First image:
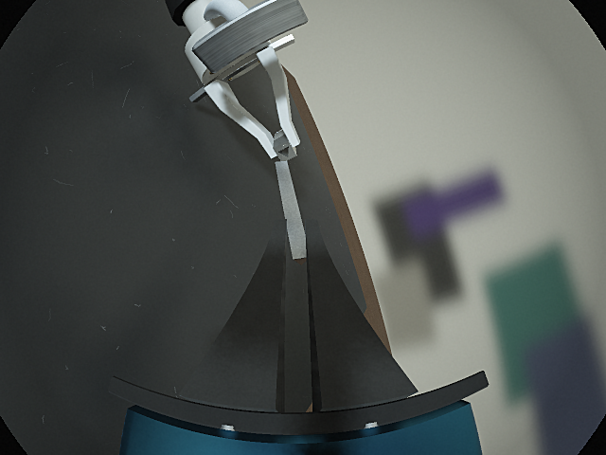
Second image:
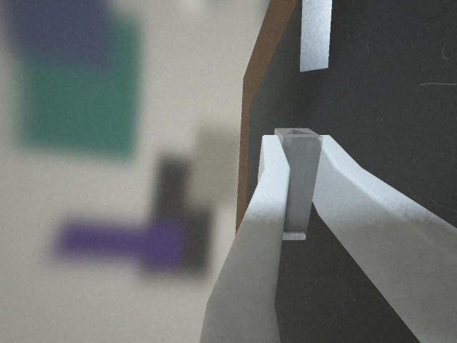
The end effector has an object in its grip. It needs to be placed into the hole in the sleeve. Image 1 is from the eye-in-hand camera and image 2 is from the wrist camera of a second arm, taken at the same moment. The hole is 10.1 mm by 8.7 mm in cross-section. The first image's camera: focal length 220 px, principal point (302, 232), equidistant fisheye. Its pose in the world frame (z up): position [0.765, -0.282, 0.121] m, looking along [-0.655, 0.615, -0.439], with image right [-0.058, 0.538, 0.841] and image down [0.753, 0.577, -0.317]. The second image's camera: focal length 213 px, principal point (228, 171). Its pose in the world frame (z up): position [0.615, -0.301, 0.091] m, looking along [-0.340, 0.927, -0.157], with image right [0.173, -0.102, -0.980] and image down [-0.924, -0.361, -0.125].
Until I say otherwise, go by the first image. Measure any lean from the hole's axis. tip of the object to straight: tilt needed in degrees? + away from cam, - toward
+11°
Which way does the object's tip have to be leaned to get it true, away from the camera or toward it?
Away
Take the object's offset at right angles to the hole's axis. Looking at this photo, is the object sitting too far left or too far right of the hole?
It's sitting too far left.
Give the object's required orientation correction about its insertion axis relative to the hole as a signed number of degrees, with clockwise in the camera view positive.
-28°
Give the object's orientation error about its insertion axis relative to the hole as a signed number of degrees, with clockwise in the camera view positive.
28°
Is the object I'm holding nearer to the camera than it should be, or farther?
It's farther than it should be.
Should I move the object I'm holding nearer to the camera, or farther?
I should move it nearer.
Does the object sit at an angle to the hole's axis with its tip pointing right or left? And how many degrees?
Left, 7°
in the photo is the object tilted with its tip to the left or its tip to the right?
left
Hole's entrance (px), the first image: (284, 152)
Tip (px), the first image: (281, 164)
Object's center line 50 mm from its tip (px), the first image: (291, 213)
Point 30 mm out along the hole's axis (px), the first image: (285, 167)
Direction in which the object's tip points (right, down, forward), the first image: [-0.19, -0.79, 0.59]
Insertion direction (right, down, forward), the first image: [-0.08, -0.67, 0.74]
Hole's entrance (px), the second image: (297, 132)
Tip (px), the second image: (314, 71)
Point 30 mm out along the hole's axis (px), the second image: (308, 41)
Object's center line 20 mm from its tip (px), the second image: (317, 6)
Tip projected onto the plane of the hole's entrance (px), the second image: (305, 132)
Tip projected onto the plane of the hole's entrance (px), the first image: (281, 153)
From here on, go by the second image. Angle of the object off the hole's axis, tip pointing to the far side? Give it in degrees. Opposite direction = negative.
-12
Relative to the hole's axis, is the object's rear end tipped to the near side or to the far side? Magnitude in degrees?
Far side, 12°
